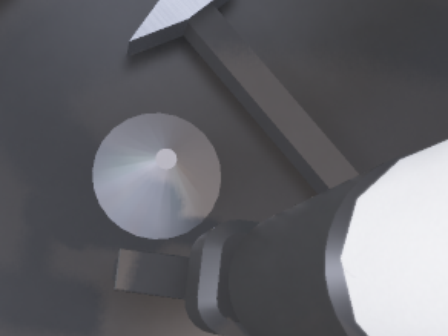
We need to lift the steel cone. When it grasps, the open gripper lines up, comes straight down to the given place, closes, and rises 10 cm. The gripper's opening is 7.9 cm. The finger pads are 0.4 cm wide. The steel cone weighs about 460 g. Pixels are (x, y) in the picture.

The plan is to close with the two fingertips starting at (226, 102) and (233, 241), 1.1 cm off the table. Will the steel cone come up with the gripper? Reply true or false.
false
